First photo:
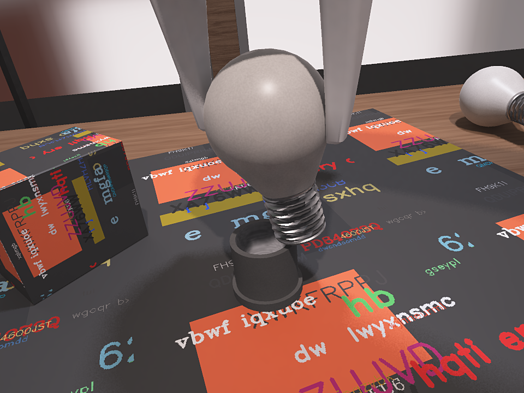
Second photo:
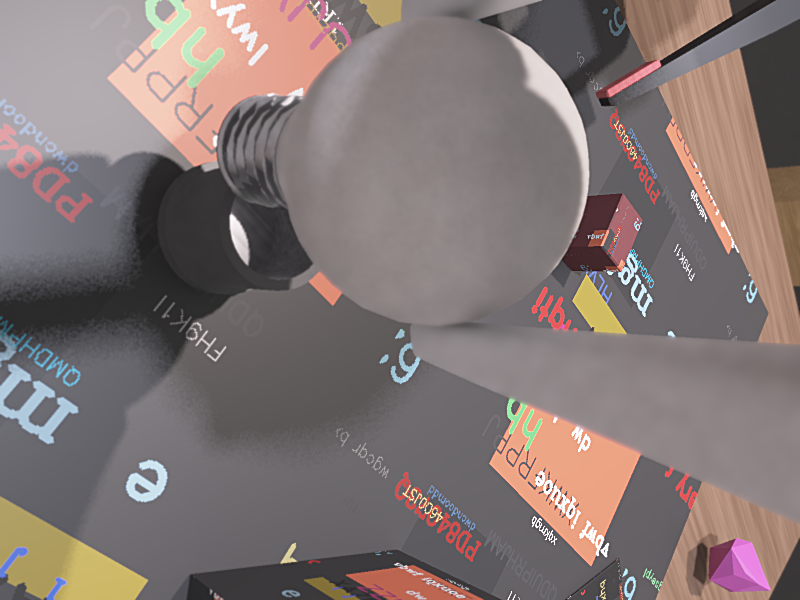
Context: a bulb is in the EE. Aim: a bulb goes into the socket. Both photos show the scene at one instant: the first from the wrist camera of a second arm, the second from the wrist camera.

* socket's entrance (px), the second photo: x=280, y=224
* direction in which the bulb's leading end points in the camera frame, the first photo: [0.28, 0.86, 0.43]
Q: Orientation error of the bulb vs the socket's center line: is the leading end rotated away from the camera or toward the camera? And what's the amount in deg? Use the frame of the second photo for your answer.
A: toward, 1 degree
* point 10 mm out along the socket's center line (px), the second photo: x=302, y=223
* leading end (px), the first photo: x=300, y=230
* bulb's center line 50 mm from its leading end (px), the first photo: x=273, y=134
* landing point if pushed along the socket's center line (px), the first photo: x=301, y=236
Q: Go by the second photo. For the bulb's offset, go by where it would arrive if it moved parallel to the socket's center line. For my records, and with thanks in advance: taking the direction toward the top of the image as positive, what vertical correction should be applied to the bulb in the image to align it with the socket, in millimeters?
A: -18.5 mm
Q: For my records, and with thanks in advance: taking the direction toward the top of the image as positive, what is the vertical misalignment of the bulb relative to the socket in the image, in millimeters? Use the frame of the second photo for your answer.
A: +18.5 mm
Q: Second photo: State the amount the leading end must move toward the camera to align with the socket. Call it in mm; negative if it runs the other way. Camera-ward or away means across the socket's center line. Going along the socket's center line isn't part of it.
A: -3.8
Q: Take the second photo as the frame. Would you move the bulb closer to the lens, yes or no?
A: No
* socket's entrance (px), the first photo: x=262, y=237
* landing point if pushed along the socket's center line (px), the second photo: x=254, y=151
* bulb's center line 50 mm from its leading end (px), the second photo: x=404, y=171
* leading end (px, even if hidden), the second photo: x=262, y=149
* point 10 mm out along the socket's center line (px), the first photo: x=260, y=220
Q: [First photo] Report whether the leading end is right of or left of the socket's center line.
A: right
